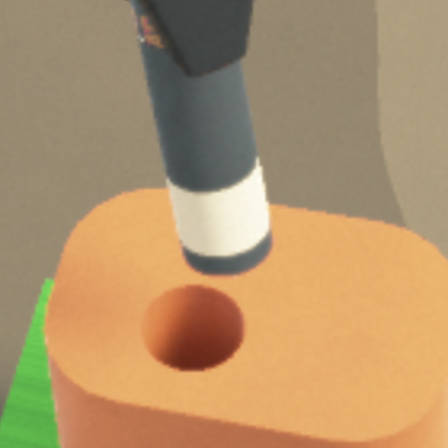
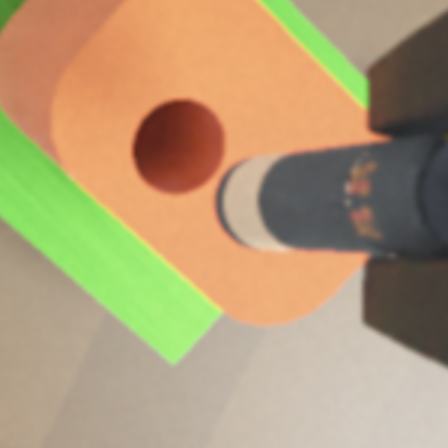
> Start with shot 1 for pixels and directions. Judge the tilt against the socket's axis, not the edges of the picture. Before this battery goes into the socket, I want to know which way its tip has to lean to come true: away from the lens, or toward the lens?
Away from the lens
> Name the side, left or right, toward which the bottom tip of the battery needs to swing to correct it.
left
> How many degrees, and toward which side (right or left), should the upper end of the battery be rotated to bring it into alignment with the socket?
6° to the right
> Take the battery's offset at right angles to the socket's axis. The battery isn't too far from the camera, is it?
No, it isn't.
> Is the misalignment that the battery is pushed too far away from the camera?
No
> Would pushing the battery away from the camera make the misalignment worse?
No
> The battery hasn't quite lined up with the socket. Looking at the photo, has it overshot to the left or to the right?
It has overshot to the right.
